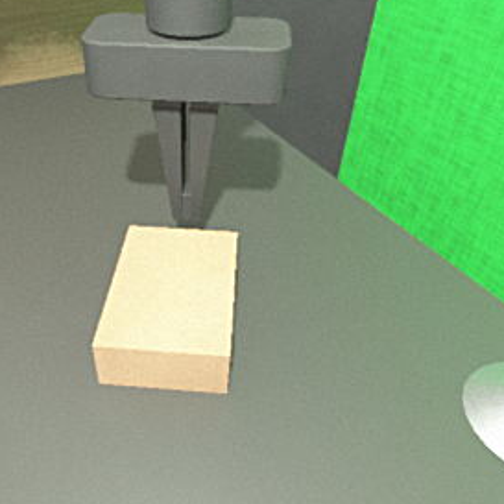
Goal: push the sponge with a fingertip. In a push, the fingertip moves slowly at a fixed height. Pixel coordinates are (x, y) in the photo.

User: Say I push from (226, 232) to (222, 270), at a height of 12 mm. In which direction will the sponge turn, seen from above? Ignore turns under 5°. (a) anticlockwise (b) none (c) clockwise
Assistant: c
